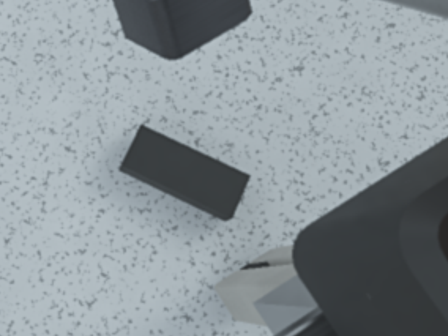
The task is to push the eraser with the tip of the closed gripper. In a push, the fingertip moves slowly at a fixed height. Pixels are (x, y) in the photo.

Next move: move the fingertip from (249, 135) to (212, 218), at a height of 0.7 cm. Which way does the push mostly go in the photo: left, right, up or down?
down

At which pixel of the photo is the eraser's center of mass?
(183, 172)

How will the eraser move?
It slides, and turns clockwise by about 65° (seen from above).
